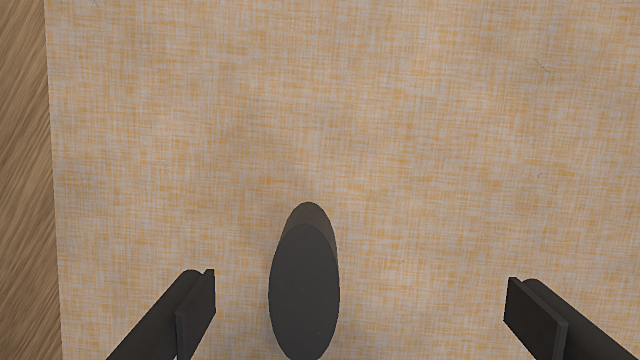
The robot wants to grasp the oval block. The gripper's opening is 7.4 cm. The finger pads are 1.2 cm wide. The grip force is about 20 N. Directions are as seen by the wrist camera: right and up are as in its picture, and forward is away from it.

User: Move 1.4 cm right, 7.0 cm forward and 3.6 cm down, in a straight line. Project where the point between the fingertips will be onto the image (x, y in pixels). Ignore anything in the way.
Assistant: (373, 326)

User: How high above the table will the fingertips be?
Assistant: 5.9 cm

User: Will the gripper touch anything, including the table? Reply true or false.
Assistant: false
